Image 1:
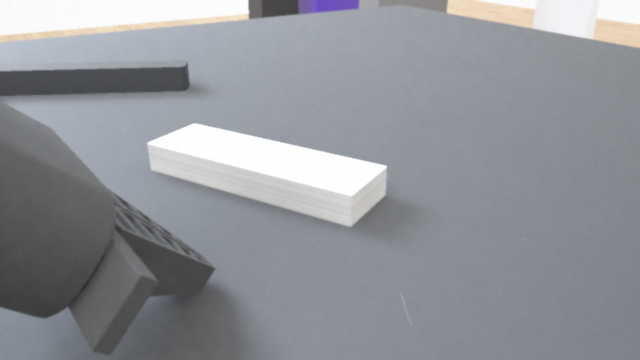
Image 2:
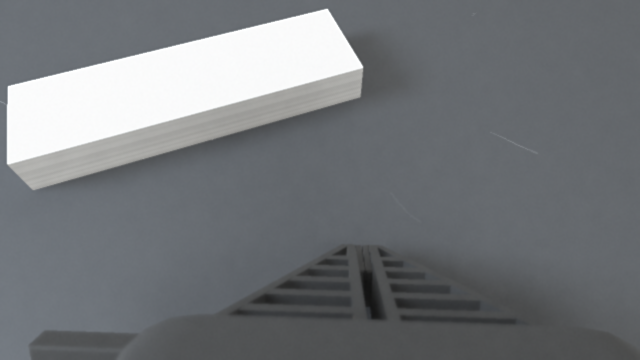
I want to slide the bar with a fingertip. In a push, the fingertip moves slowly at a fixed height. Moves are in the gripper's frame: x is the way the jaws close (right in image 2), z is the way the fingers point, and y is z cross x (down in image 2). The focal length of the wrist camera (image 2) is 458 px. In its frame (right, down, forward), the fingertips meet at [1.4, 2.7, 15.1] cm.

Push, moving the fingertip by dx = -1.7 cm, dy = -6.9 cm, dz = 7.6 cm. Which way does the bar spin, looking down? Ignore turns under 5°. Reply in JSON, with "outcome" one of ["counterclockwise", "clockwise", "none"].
{"outcome": "counterclockwise"}
